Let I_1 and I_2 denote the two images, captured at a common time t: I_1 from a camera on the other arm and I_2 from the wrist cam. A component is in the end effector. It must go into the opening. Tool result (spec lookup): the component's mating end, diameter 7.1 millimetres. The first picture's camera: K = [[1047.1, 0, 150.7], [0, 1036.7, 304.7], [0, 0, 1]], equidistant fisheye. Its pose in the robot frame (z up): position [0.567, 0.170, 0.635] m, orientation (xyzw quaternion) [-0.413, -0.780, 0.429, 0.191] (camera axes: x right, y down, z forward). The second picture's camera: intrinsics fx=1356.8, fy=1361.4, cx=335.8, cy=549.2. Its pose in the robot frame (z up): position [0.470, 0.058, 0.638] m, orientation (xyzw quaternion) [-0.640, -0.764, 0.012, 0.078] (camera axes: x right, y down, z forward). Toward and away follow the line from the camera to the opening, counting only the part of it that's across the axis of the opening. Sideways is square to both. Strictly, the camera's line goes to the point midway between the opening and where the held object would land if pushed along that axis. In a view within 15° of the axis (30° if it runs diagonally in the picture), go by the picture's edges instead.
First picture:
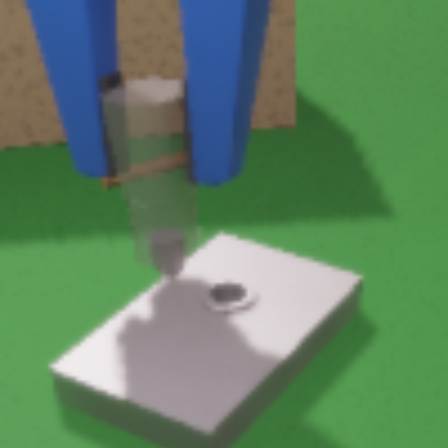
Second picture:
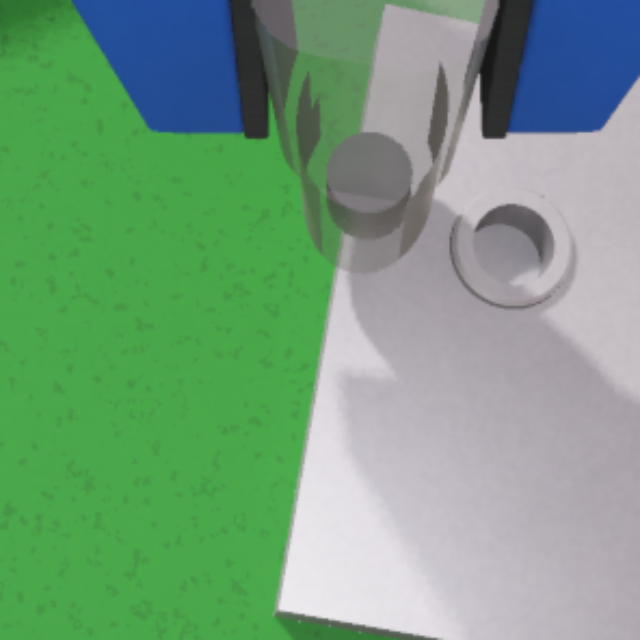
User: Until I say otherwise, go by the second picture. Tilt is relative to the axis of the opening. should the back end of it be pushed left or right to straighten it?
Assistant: right
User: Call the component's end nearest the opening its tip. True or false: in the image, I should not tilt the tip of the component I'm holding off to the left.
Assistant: False
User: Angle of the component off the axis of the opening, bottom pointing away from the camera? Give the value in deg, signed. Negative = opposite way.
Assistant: 0
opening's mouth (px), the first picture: (228, 292)
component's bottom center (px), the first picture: (171, 272)
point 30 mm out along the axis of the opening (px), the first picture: (225, 153)
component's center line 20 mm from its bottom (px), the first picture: (159, 180)
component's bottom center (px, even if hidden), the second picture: (367, 214)
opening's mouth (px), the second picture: (513, 244)
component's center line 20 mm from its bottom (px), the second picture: (373, 98)
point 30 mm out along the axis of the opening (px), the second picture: (617, 91)
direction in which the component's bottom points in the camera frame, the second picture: [0.00, 0.18, 0.98]
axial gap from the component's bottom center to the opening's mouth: 0.04 cm
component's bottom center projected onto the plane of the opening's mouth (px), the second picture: (366, 216)
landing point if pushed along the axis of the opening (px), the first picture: (171, 274)
